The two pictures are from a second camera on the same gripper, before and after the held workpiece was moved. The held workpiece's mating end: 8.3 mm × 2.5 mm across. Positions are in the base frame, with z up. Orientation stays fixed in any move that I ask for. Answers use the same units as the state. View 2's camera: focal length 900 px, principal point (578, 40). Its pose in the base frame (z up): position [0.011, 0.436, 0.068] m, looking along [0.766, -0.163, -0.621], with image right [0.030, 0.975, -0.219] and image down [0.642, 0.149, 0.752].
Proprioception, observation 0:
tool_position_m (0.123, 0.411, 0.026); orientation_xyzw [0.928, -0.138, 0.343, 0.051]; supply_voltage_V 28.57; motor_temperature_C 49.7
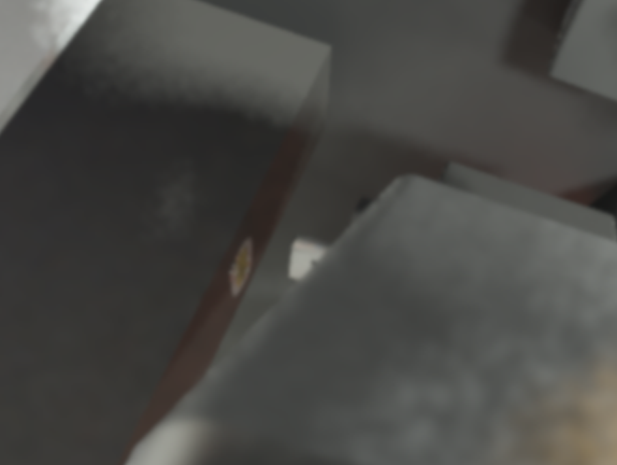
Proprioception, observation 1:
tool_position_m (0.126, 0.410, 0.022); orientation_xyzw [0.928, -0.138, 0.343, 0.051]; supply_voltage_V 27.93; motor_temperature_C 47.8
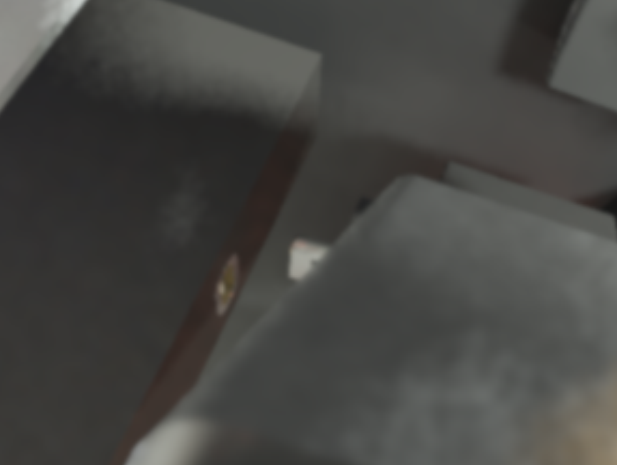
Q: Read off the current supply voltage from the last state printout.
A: 27.93 V
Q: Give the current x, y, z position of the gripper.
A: (0.126, 0.410, 0.022)
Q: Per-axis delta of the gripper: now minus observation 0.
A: (0.003, -0.001, -0.004)
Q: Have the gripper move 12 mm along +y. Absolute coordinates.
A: (0.126, 0.422, 0.022)
